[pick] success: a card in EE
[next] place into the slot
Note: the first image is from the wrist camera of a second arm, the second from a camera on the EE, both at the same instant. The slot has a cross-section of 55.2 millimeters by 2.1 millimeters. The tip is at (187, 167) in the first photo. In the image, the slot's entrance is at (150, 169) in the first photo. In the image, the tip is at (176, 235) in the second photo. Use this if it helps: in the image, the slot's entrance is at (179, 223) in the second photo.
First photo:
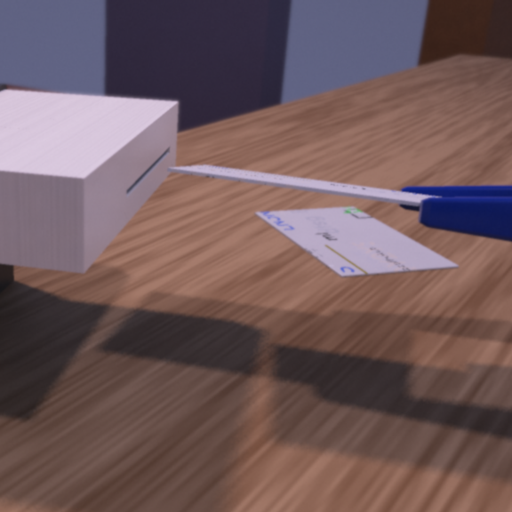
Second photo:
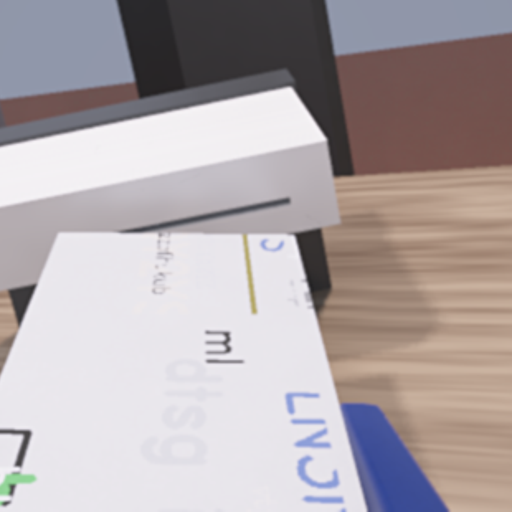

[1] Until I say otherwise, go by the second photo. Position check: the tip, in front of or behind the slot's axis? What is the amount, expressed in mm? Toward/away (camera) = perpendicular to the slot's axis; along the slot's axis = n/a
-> 1.4 mm in front
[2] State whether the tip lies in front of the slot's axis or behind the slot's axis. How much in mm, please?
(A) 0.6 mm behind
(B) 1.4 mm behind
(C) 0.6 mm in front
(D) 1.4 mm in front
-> D
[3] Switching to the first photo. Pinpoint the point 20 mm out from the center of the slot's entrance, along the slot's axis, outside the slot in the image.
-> (218, 175)
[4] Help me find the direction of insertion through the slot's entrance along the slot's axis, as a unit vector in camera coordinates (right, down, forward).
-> [-0.97, -0.13, 0.21]
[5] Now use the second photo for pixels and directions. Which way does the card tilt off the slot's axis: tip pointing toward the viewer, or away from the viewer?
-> Toward
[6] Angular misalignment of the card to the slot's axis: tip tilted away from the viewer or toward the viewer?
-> Toward
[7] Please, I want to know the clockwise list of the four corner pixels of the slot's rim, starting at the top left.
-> (70, 240), (288, 197), (290, 205), (72, 248)
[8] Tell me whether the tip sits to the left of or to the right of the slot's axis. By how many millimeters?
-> 0.9 mm left
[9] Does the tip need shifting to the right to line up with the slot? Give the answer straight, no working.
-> Yes
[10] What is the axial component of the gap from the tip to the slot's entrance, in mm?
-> 11.0
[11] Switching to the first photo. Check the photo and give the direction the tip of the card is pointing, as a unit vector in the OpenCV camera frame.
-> [-0.96, -0.18, 0.22]
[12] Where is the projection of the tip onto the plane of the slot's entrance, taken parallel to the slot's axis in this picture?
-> (150, 164)
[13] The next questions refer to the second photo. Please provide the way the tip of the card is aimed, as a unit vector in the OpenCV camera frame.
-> [0.02, -0.29, 0.96]
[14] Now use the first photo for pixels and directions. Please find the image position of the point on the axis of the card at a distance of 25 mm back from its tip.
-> (274, 179)
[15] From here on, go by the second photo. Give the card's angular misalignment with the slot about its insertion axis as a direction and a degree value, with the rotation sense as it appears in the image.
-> clockwise 12 deg
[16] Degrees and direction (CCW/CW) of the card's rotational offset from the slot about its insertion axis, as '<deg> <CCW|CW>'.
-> 12 CW
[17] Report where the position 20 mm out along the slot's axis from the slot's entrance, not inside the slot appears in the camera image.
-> (179, 257)
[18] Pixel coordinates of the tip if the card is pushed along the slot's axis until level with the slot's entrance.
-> (176, 217)
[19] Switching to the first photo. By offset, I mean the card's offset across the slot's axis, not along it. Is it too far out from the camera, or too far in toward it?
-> Too far in toward the camera, 0.9 mm.
